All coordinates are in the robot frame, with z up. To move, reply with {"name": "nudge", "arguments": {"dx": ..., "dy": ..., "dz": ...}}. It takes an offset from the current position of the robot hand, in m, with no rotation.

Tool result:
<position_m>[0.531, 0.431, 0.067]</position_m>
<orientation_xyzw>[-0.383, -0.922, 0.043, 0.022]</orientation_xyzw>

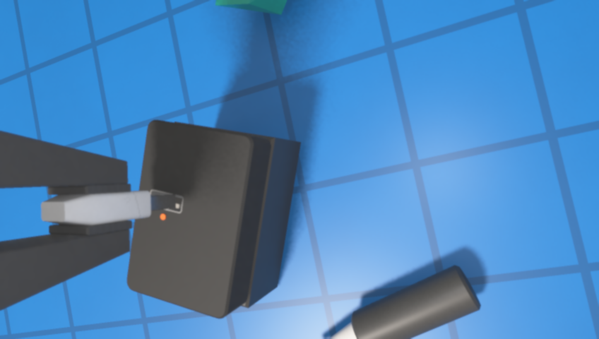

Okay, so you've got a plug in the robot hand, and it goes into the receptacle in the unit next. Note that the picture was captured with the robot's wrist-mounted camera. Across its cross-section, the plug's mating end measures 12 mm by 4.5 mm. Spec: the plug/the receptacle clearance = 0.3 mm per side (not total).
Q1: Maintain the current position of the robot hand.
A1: {"name": "nudge", "arguments": {"dx": 0.000, "dy": 0.000, "dz": 0.000}}
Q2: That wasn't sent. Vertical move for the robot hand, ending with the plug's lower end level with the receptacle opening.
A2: {"name": "nudge", "arguments": {"dx": 0.000, "dy": 0.000, "dz": -0.002}}
